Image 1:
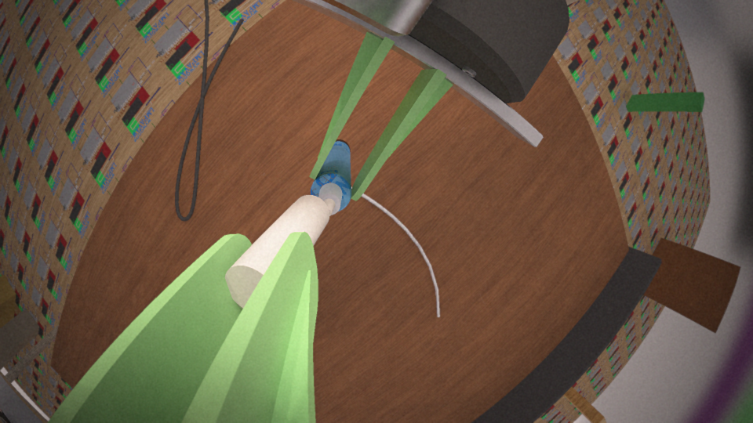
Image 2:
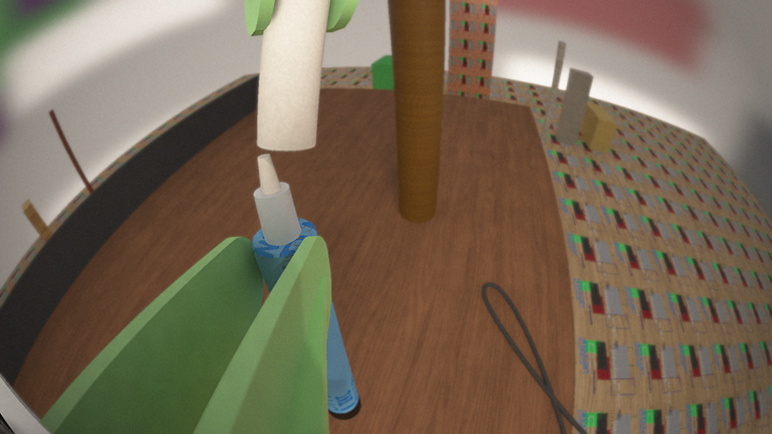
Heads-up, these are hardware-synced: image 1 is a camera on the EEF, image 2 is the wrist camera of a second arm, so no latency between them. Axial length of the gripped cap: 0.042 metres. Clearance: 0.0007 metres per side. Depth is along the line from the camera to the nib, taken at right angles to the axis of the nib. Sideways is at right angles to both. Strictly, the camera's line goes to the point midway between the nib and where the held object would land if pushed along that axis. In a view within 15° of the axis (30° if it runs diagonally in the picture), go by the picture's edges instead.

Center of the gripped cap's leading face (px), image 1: (311, 212)
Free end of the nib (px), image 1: (327, 213)
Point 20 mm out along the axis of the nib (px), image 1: (322, 241)
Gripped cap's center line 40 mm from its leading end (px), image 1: (254, 285)
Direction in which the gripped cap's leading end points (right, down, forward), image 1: [0.10, -0.37, 0.92]
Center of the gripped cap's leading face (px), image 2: (286, 145)
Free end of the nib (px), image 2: (263, 156)
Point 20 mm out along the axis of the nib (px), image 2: (247, 61)
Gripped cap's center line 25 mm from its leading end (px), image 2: (295, 25)
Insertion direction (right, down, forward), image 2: [0.04, 0.85, 0.52]
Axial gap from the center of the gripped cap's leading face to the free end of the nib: 1.3 mm
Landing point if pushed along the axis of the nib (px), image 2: (287, 150)
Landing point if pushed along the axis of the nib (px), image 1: (311, 211)

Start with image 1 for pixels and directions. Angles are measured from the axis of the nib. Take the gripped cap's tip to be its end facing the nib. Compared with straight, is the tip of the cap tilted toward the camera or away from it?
The tip is tilted 3° toward the camera.

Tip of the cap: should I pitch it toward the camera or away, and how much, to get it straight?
Away, 3°

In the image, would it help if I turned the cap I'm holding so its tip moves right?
No

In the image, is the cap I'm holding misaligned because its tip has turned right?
Yes

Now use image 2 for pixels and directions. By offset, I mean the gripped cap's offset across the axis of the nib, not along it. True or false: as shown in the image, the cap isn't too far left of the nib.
True

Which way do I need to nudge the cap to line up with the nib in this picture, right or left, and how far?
Left, 5.2 mm
